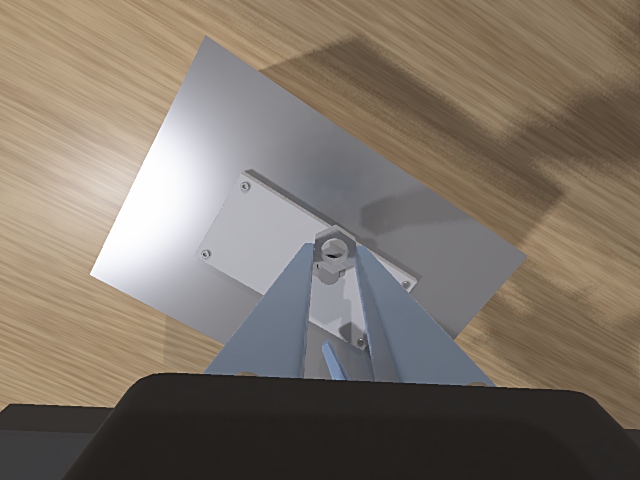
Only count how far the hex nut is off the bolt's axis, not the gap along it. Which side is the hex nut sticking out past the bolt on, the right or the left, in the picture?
right
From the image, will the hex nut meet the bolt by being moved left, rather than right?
Yes
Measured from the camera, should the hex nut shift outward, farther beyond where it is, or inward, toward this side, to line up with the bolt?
Outward
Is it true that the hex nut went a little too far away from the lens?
No
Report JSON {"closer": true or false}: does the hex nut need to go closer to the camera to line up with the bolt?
{"closer": false}
